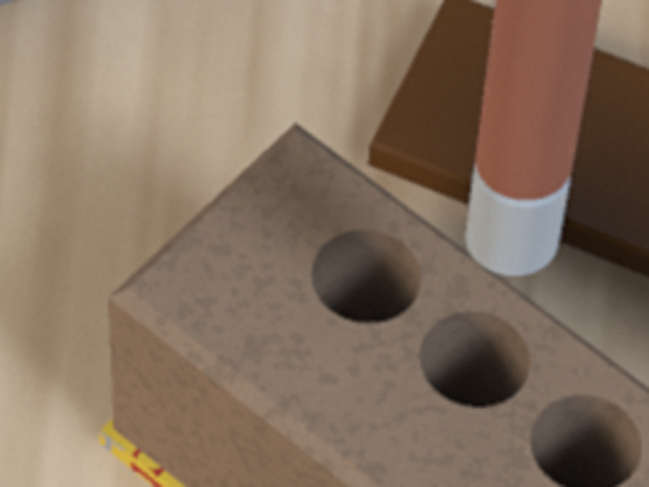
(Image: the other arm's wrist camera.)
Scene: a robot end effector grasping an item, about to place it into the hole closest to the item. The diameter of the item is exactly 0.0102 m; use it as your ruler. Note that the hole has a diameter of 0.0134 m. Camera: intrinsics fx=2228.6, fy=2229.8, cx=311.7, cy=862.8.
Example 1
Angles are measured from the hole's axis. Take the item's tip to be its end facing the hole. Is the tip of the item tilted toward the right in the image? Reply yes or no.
yes

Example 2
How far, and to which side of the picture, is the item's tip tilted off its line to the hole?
3.5° to the right

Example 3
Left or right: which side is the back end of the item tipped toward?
Left

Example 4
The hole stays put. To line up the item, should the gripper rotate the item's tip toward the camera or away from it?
Rotate the tip 5.7° away from the camera.

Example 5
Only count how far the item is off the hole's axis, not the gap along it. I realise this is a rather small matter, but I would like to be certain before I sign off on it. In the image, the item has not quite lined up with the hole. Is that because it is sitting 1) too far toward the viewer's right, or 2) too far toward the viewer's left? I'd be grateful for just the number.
1

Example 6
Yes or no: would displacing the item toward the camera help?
Yes

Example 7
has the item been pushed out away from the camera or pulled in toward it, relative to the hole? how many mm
pushed out away from the camera, 1 mm
